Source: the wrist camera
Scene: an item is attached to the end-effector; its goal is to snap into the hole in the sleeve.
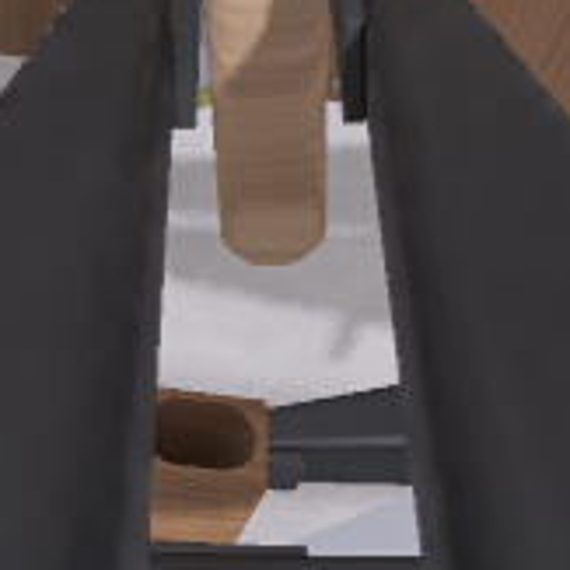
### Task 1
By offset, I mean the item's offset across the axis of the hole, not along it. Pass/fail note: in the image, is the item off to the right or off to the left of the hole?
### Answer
Off to the left

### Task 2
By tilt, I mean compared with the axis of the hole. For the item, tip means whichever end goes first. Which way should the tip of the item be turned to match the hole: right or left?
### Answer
Left

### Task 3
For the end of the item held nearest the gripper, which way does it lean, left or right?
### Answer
left

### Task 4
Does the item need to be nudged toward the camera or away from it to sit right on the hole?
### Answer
Away from it

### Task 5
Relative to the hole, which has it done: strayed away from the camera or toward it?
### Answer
toward

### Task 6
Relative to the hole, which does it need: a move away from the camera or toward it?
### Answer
away
